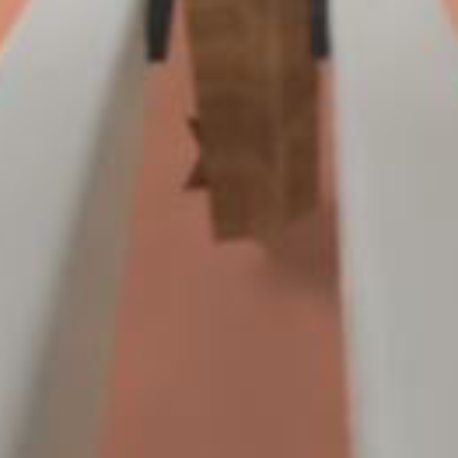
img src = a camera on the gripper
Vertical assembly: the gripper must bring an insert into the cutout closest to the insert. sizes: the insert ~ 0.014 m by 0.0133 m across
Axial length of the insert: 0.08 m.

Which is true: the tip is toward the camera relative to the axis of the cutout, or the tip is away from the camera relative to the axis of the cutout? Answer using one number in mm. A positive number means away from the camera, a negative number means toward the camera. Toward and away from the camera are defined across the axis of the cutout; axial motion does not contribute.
-12.2
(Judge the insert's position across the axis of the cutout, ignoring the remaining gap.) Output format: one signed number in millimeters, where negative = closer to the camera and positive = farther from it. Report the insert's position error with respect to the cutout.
-12.2
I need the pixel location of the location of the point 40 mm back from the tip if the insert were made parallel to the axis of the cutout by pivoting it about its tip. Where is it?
[256, 44]
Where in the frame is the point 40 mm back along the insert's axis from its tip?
[250, 45]
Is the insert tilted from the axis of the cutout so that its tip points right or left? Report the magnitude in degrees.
right, 1 deg
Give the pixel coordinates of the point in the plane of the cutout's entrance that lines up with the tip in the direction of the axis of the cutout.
[262, 238]
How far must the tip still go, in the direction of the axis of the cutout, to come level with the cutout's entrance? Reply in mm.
9.2 mm
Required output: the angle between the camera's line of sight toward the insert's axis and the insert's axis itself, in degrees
24 deg
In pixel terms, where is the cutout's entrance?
[237, 152]
